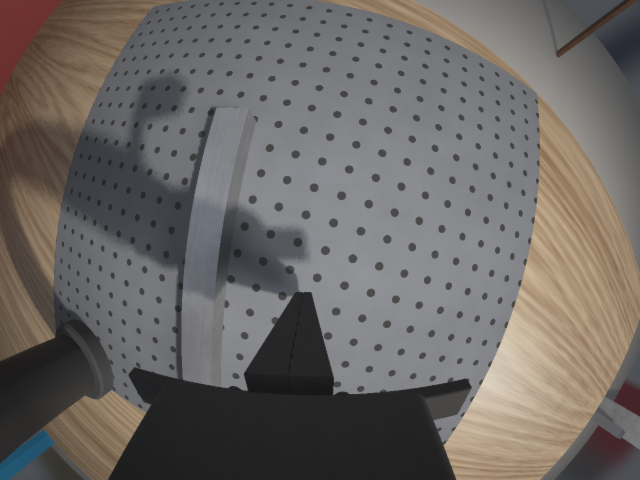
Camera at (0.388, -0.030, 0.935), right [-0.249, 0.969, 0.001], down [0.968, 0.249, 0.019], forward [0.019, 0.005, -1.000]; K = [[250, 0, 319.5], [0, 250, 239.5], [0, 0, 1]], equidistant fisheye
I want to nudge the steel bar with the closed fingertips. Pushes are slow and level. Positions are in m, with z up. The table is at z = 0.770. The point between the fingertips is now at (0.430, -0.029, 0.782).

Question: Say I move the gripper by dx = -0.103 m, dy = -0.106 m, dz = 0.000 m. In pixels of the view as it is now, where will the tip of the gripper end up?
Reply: (199, 118)

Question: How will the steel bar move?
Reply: It slides, and turns counterclockwise by about 15° (seen from above).

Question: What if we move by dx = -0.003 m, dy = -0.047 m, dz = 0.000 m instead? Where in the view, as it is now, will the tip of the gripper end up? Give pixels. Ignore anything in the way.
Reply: (233, 275)
